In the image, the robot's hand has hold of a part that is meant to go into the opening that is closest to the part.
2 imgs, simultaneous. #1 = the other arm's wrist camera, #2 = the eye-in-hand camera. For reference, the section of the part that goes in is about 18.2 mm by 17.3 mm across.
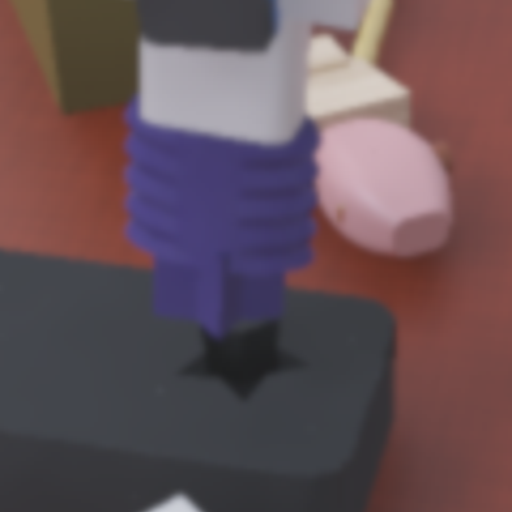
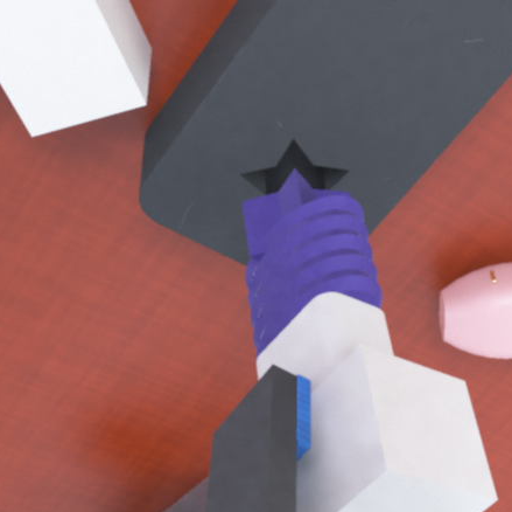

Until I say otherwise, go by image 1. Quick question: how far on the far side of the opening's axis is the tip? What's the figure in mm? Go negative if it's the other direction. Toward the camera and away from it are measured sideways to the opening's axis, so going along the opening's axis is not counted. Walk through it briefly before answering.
Image 1: tip at (217, 305), opening at (241, 356)
Image 2: tip at (296, 208), opening at (295, 186)
Let g be the gap along the axis, d the offset away from image 1's camera, and s the offset to the right in image 1
s ≈ -3.0 mm
In image 1 it looks 7.4 mm out along the axis: 0.77 g + 0.64 d = 7.4
In image 2 it looks -0.2 mm across the axis (right is positive): 0.95 d - 0.32 s = -0.2
Solving: g = 10.6 mm, d = -1.2 mm
Final answer: -1.2
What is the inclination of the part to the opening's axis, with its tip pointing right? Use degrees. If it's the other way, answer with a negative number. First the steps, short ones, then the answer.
Tip at (217, 305)
30 mm back along its center line: (224, 111)
If it were straight, that would be at (203, 124)
The difference has a component of 22.2 px right
At about 7.65 px/mm, that's 22.2 / 7.65 = 2.9 mm
Its rear end leans asin(2.9 / 30) = 6° that way, so its tip points left
Final answer: -6
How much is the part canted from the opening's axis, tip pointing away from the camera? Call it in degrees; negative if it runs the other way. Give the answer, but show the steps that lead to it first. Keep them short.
Tip at (217, 305)
30 mm back along its center line: (224, 111)
If it were straight, that would be at (203, 124)
The difference has a component of 13.5 px farther from the camera
At about 4.12 px/mm, that's 13.5 / 4.12 = 3.3 mm
Its rear end leans asin(3.3 / 30) = 6° that way, so its tip points closer to the camera
Final answer: -6
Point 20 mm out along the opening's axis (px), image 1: (234, 246)
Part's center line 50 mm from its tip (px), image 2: (339, 445)
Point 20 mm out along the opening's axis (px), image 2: (301, 256)
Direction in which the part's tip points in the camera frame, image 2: [-0.22, -0.76, 0.61]
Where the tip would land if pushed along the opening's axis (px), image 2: (293, 172)
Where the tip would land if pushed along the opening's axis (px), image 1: (222, 362)
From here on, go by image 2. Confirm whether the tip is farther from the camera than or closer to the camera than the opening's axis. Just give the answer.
Closer
